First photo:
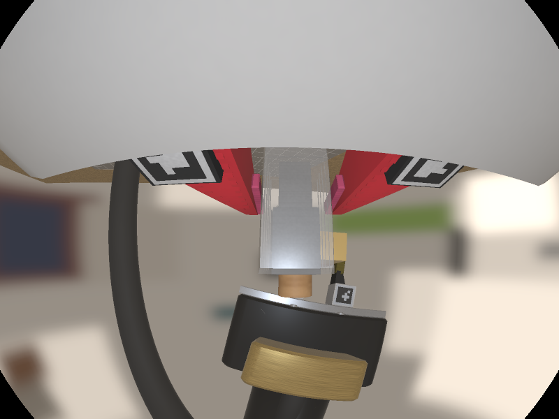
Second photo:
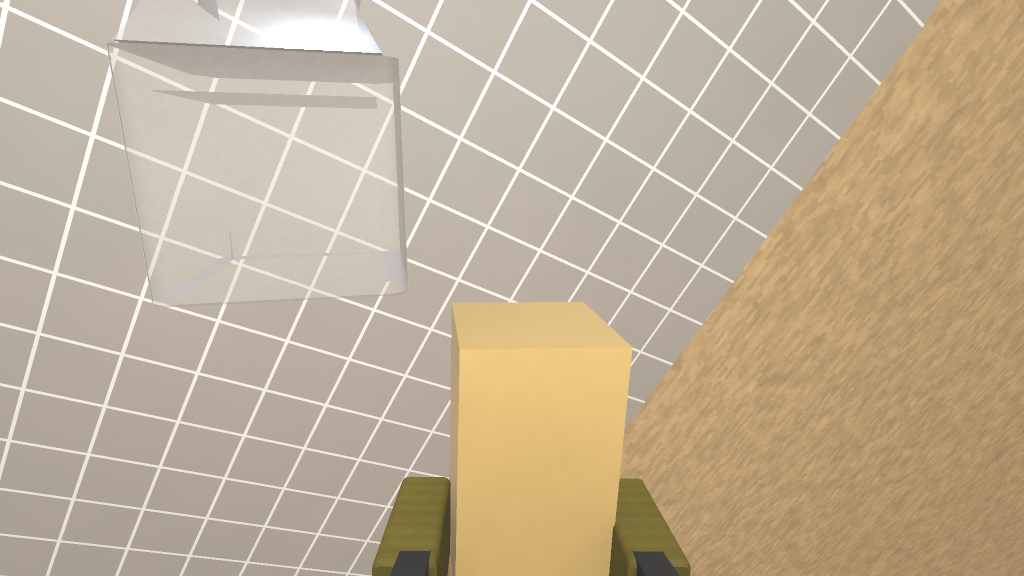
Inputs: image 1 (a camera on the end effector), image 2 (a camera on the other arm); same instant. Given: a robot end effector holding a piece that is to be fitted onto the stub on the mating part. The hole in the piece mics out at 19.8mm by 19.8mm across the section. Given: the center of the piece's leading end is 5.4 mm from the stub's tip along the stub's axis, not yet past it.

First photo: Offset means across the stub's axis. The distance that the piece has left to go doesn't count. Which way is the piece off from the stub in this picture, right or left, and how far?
Left, 27.7 mm

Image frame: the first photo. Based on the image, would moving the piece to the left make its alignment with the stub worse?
Yes

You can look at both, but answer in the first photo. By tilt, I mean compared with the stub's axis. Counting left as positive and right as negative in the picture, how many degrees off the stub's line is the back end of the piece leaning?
2°

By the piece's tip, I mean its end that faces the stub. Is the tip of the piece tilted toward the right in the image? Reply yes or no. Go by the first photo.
yes

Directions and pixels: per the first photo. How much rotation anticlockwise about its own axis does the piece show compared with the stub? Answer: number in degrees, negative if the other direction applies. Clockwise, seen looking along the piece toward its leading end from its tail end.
5

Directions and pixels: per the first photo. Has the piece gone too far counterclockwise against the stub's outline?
Yes

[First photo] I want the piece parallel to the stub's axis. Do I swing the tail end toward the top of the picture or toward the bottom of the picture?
up

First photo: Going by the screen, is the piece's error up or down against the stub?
The error is up on the screen.

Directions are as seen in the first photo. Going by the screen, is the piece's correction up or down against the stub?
The correction is down on the screen.
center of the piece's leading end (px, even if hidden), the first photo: (292, 236)
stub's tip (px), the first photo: (333, 245)
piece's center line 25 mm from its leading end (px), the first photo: (293, 228)
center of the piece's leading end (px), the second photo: (301, 273)
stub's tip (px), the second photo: (531, 322)
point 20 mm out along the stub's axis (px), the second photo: (540, 159)
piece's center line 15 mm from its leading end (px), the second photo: (289, 145)
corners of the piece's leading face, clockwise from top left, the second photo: (145, 309), (219, 256), (400, 250), (409, 295)
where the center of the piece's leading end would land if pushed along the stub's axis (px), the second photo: (303, 316)
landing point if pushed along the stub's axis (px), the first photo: (292, 238)
